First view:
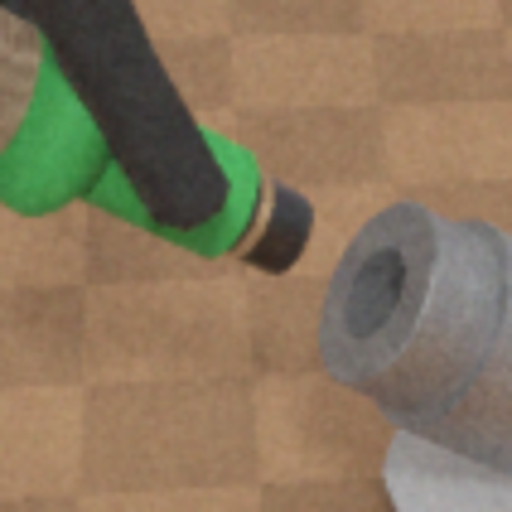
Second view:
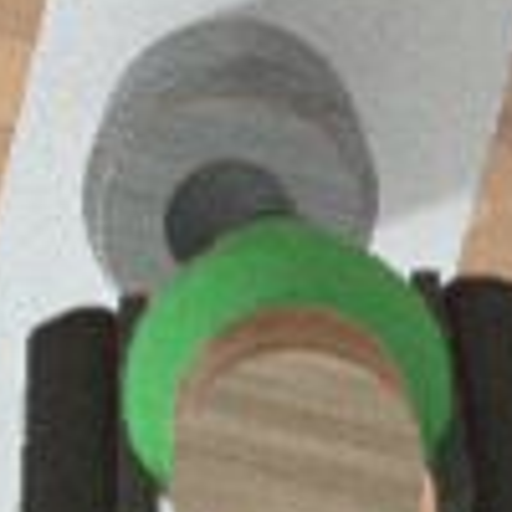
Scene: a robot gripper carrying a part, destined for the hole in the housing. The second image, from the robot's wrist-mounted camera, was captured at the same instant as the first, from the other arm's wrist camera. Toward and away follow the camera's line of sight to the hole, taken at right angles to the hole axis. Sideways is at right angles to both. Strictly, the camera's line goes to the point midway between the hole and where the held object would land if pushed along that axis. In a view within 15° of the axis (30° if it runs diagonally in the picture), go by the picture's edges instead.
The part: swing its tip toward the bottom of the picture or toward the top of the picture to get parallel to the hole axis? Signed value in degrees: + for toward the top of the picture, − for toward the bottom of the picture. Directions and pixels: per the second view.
0
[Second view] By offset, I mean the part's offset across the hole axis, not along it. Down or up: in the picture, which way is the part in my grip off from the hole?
down
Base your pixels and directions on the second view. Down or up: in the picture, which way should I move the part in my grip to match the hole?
up
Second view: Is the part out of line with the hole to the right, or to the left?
right
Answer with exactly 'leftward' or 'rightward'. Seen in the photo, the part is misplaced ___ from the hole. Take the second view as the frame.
rightward
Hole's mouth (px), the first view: (374, 293)
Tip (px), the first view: (289, 236)
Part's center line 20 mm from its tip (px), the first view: (144, 164)
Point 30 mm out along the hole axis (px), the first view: (165, 190)
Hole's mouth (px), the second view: (230, 224)
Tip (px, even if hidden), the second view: (274, 270)
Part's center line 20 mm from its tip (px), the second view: (281, 340)
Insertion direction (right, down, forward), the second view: [-0.01, -0.13, 0.99]
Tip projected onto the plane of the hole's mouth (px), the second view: (271, 236)
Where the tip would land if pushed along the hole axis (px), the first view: (367, 275)
